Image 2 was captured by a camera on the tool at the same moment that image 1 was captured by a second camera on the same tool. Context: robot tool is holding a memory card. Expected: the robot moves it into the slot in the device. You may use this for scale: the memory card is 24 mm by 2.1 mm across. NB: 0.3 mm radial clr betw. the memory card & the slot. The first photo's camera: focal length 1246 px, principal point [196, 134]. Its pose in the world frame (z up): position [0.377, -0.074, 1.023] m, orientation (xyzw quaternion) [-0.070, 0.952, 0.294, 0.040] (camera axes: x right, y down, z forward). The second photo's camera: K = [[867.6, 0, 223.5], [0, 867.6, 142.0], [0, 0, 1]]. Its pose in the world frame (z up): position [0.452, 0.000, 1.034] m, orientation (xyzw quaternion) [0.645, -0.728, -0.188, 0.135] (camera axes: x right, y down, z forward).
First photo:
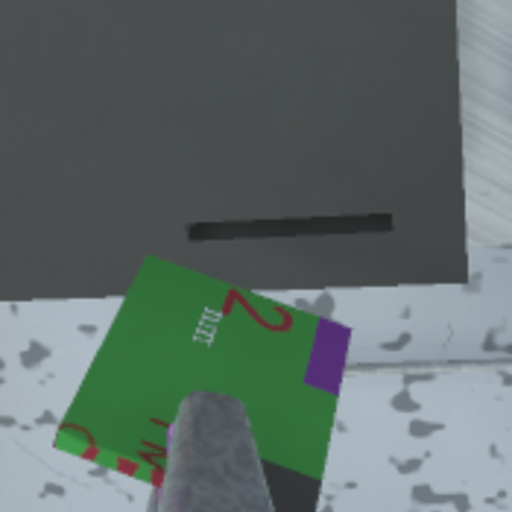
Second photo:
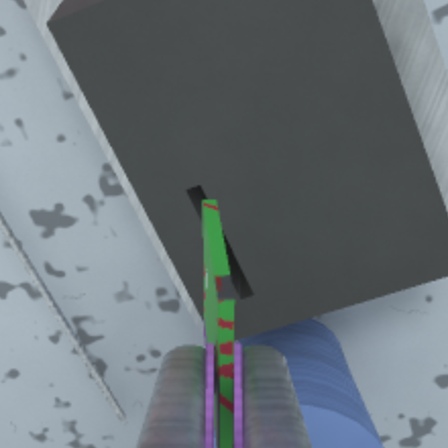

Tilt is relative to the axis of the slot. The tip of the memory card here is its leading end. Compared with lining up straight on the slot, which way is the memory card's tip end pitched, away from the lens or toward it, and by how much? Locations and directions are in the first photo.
Away from the lens, 8.6°
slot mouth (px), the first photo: [288, 227]

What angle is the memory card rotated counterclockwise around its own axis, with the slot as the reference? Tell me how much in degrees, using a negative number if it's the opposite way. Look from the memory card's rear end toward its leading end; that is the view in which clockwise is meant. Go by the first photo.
-22.9

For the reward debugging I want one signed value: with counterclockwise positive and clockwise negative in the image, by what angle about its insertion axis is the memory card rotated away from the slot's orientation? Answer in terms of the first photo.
-22.9°
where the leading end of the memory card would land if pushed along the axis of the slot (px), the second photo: [214, 226]
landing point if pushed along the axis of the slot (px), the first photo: [255, 226]
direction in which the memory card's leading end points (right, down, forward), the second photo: [-0.08, -0.32, 0.94]
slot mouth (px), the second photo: [221, 244]
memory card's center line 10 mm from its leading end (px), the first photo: [229, 347]
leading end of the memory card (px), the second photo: [209, 268]
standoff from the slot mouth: 13 mm
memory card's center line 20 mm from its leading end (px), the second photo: [219, 333]

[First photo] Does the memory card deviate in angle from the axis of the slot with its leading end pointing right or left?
right

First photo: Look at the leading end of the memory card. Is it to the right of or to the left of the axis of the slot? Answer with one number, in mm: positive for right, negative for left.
-4
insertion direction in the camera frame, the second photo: [0.05, -0.45, 0.89]
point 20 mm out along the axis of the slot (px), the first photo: [277, 344]
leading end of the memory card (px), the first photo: [246, 297]
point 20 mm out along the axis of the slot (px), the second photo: [214, 315]

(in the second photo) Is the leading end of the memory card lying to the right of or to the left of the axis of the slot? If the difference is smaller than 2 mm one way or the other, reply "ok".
ok
